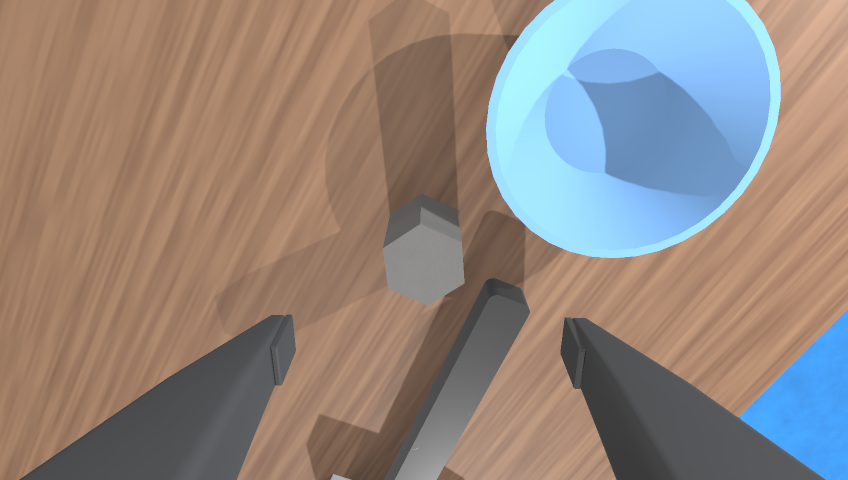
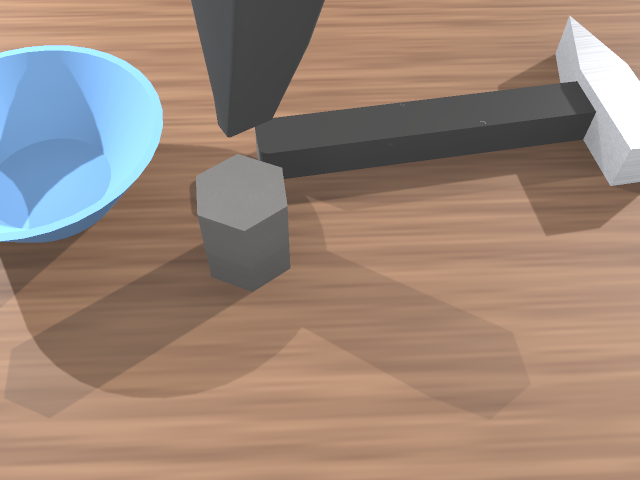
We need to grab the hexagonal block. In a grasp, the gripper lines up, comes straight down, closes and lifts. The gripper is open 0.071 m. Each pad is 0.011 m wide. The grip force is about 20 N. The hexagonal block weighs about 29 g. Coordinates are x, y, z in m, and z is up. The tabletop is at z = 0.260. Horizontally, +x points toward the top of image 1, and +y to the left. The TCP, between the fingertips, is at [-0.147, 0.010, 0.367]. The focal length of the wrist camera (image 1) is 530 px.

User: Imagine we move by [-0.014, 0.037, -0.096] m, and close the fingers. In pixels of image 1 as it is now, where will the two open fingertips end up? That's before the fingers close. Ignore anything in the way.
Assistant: [265, 241] and [424, 243]

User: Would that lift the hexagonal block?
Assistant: No

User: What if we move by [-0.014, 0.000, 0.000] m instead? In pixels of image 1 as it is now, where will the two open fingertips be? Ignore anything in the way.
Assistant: [299, 377] and [556, 380]

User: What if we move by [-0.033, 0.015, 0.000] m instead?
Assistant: [254, 429] and [500, 432]

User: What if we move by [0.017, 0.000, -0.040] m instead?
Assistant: [319, 222] and [538, 223]

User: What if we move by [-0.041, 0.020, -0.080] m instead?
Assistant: [301, 313] and [464, 315]
